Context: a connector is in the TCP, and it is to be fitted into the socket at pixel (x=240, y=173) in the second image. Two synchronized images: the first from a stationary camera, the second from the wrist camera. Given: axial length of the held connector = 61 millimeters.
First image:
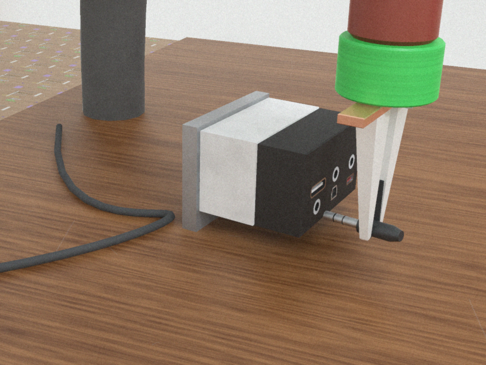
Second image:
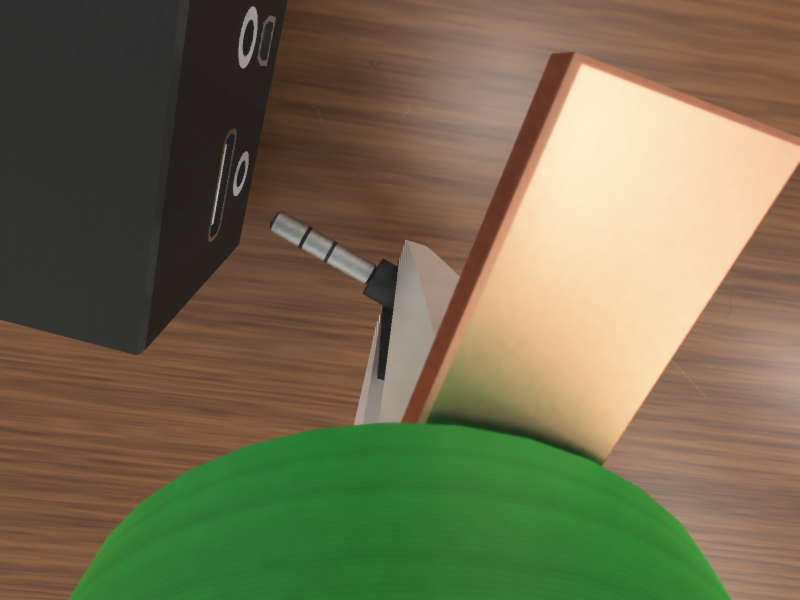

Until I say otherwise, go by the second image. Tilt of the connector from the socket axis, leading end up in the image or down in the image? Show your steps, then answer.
Leading end at [273, 219]
30 mm back along its center line: [372, 276]
If it were straight, that would be at [382, 252]
The difference has a component of 25.2 px down in the image
At about 3.7 px/mm, that's 25.2 / 3.7 = 6.8 mm
Its tail end leans asin(6.8 / 30) = 13° that way, so its leading end points up in the image
Answer: Up
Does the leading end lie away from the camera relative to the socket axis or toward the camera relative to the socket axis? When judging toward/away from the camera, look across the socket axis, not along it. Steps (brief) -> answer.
The second image: leading end at [273, 219], socket at [240, 173]
The first image: leading end at [324, 214], socket at [316, 206]
Let g be the gap along the axis, d the offset away from the second image's camera, and s the offset downward in the second image
s ≈ 8.6 mm
In the second image it looks 10.6 mm out along the axis: 0.98 g + 0.22 d - 0.01 s = 10.6
In the first image it looks 4.1 mm across the axis (down is positive): 0.99 d + 0.14 s = 4.1
Solving: g = 10.2 mm, d = 2.9 mm
Answer: Away
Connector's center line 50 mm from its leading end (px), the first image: [386, 231]
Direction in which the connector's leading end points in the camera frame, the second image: [-0.86, -0.49, -0.14]
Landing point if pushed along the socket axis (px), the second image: [234, 207]
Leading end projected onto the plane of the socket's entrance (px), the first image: [311, 211]
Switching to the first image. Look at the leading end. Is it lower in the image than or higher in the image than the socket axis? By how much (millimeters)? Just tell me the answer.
Lower, 4.1 mm
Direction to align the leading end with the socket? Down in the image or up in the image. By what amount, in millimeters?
Up, 4.1 mm
